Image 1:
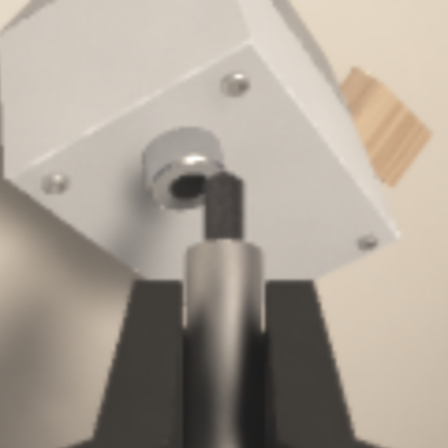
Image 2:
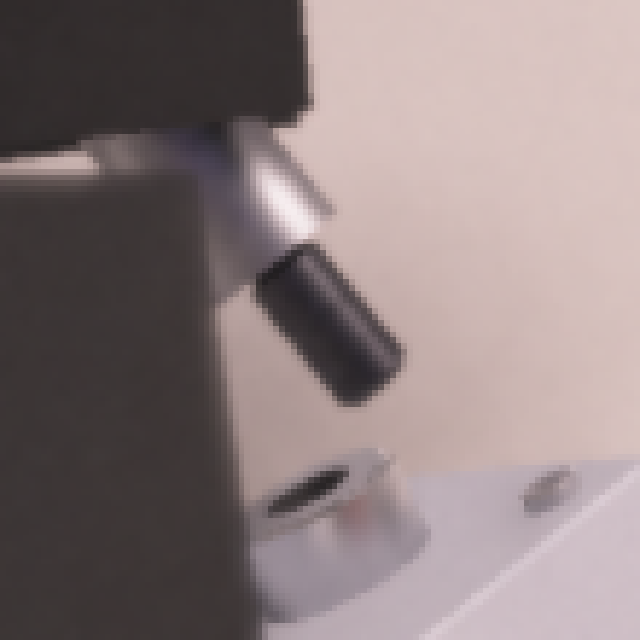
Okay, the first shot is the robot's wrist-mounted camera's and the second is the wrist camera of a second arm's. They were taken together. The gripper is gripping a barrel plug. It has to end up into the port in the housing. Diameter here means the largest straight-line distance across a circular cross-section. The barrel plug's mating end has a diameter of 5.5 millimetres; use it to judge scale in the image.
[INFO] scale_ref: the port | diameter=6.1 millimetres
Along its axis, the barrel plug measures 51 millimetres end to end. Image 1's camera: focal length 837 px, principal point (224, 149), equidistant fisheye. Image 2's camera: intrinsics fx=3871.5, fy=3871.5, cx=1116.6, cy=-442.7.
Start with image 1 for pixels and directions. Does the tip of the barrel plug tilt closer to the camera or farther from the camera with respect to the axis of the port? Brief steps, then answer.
If it were straight, the barrel plug would be seen about 52° from end-on
It's seen about 64° from end-on
Its tail end leans 64 - 52 = 12° farther from the camera, so its tip points closer to the camera
So: closer
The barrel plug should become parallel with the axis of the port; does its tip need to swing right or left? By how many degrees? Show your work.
Tip at (224, 178)
30 mm back along its center line: (224, 397)
If it were straight, that would be at (278, 375)
The difference has a component of 58.4 px left
At about 8.37 px/mm, that's 58.4 / 8.37 = 7.0 mm
Its tail end leans asin(7.0 / 30) = 13° that way, so its tip points right
So: left, 13°
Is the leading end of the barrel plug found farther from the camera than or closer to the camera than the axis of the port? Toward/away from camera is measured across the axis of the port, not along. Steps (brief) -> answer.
Image 1: tip at (224, 178), port at (189, 186)
Image 2: tip at (381, 388), port at (308, 492)
Let g be the gap along the axis, d the offset away from image 1's camera, and s the offset to the right in image 1
s ≈ 5.0 mm
In image 1 it looks 0.0 mm out along the axis: 0.79 g + 0.61 d - 0.02 s = 0.0
In image 2 it looks 7.1 mm across the axis (right is positive): -0.99 d + 0.17 s = 7.1
Solving: g = 5.0 mm, d = -6.3 mm
So: closer
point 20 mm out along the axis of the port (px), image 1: (217, 303)
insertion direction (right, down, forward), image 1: [-0.21, -0.74, 0.64]
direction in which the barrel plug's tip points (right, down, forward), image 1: [0.00, -0.88, 0.47]
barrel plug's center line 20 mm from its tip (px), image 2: (190, 155)
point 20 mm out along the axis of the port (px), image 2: (180, 228)
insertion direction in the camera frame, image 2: [0.40, 0.91, 0.13]
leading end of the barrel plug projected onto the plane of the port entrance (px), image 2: (412, 453)
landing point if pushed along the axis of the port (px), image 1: (216, 151)
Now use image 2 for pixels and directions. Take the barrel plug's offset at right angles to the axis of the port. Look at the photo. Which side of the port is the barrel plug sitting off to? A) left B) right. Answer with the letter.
B
